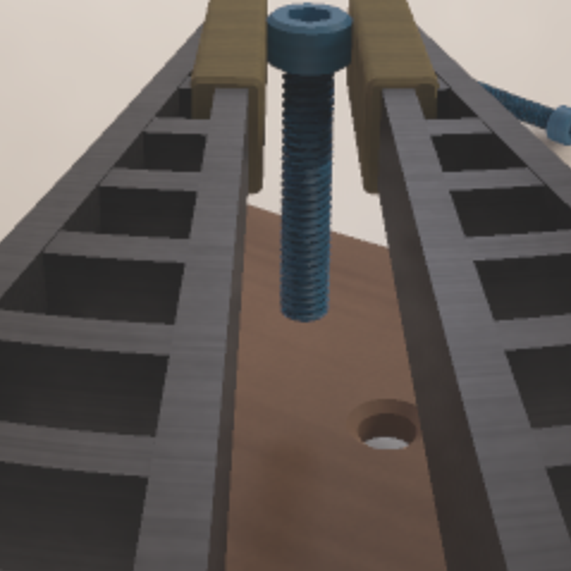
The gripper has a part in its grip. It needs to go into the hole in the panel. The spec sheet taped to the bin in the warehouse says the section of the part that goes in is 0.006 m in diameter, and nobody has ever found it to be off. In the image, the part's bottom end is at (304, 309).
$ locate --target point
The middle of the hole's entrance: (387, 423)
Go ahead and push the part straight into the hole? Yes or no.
No. Shift the part 10.5 mm right and 8.6 mm toward the camera. Then guide it straight in.
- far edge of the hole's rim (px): (387, 405)
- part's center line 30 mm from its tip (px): (308, 93)
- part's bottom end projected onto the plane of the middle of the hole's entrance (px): (302, 378)
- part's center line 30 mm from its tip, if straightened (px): (308, 93)
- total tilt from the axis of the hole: 0°
